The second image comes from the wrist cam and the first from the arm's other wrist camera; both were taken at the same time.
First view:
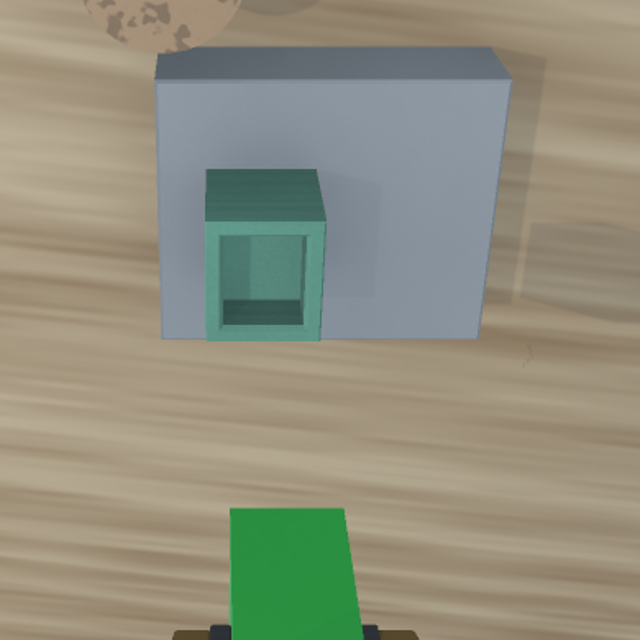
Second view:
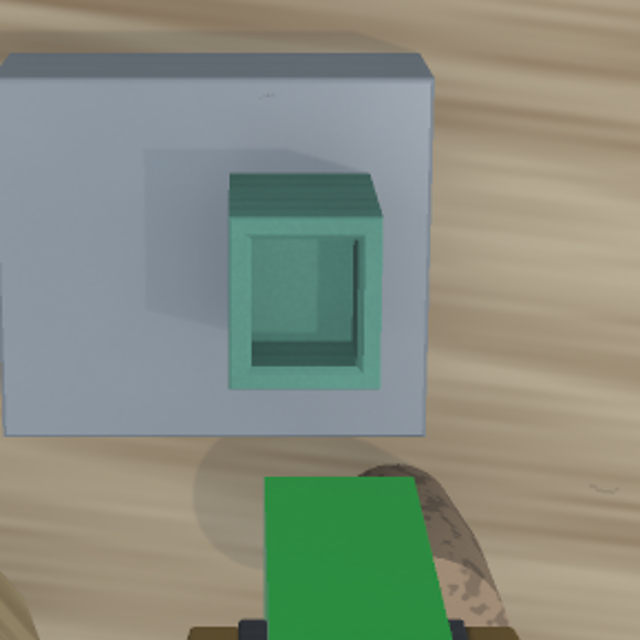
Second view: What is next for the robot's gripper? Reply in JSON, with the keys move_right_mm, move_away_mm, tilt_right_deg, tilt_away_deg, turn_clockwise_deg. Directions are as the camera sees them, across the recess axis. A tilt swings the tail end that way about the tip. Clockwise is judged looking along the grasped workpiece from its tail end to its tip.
{"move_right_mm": -0.3, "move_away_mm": 0.2, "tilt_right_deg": 0, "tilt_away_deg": 0, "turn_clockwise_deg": 0}
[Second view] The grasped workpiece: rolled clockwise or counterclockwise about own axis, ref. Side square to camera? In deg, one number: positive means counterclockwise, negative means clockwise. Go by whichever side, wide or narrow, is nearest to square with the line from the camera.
-6.9
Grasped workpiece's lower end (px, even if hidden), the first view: (284, 558)
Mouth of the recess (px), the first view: (264, 284)
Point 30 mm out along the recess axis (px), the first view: (272, 378)
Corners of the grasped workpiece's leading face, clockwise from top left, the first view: (235, 508), (337, 508), (330, 605), (234, 605)
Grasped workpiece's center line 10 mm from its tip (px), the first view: (289, 617)
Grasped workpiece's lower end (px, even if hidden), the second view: (337, 560)
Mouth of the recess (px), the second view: (305, 305)
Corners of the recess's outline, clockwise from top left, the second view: (252, 241), (359, 241), (357, 368), (251, 368)
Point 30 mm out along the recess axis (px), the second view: (315, 392)
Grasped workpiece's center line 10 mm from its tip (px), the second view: (344, 618)
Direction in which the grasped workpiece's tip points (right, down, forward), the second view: [0.00, -0.19, 0.98]
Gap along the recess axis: 70 mm
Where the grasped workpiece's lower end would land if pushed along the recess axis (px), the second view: (307, 303)
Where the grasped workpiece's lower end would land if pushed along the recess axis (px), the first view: (263, 285)
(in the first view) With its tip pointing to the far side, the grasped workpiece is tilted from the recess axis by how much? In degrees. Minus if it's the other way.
0.0
